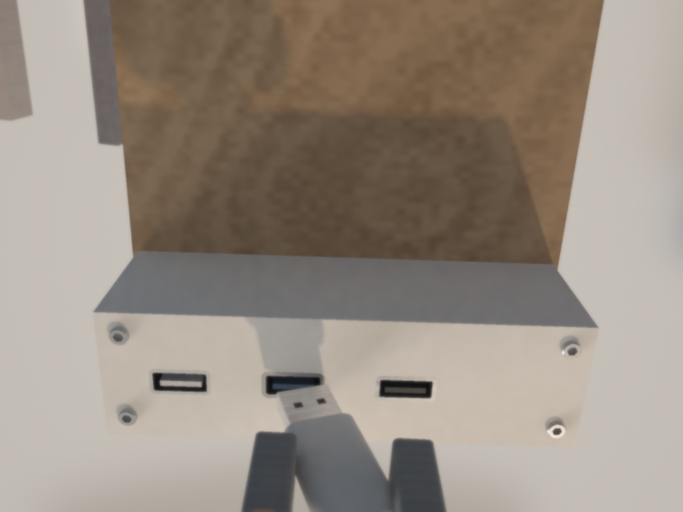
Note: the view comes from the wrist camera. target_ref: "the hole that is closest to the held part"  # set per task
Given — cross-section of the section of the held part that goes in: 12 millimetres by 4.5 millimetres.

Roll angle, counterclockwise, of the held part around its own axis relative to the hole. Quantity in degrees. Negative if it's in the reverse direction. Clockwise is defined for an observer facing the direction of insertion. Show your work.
Across its leading end, its midline runs from (276, 399) to (326, 391)
Matched to the hole, that would run from (276, 400) to (326, 391)
So it's rolled about 1° clockwise
=> -1
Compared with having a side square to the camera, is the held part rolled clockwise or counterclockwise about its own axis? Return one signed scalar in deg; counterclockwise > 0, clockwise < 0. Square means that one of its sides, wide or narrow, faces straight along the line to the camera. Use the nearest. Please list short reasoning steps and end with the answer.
Across its leading end, its midline runs from (276, 399) to (326, 391)
Square to the camera, that would run from (278, 407) to (325, 383)
So it's rolled about 22° clockwise
=> -22
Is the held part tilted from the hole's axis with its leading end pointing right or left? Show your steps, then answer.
Leading end at (301, 395)
30 mm back along its center line: (347, 491)
If it were straight, that would be at (292, 489)
The difference has a component of 54.8 px right
At about 5.3 px/mm, that's 54.8 / 5.3 = 10.3 mm
Its tail end leans asin(10.3 / 30) = 20° that way, so its leading end points left
=> Left
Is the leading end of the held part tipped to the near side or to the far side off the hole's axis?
Near side
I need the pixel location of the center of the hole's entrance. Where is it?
(293, 385)
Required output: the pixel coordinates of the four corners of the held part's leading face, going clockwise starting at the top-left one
(276, 391), (327, 383), (326, 399), (276, 407)
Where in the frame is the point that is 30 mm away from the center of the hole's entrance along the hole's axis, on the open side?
(282, 474)
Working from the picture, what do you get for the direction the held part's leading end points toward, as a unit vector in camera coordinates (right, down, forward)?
[-0.34, -0.42, 0.84]
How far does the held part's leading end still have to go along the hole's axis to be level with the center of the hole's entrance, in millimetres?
3.9 mm
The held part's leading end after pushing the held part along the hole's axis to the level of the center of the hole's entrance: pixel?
(302, 386)
